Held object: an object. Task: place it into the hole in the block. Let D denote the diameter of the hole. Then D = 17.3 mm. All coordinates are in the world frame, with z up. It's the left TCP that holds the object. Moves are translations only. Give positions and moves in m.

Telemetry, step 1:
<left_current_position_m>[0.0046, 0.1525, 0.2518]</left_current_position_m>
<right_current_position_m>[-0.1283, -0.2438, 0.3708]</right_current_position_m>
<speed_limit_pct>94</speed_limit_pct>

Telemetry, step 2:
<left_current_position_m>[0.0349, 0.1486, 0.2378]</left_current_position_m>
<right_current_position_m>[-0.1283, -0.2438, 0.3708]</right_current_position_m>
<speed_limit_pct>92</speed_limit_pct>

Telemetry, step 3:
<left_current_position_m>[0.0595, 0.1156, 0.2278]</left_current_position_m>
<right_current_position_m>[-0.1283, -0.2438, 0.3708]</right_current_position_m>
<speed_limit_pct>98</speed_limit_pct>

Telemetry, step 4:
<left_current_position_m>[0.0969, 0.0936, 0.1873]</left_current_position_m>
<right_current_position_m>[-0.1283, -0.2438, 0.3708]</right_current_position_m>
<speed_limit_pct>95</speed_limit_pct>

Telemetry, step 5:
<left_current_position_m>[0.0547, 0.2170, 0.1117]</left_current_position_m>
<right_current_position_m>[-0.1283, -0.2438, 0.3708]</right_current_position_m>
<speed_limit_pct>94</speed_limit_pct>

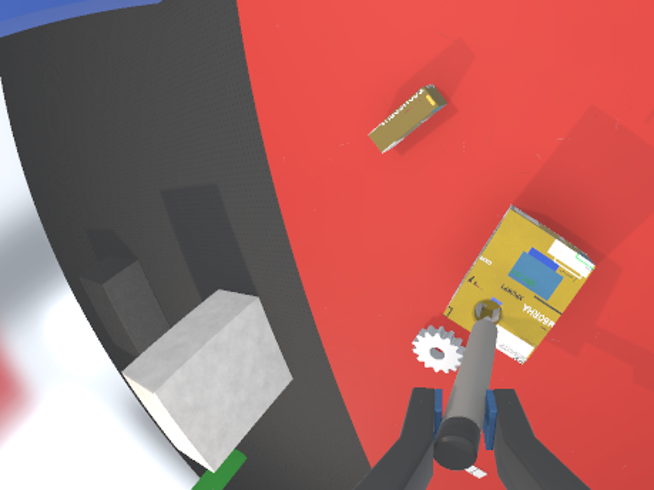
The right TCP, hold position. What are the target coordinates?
[-0.1283, -0.2438, 0.3708]
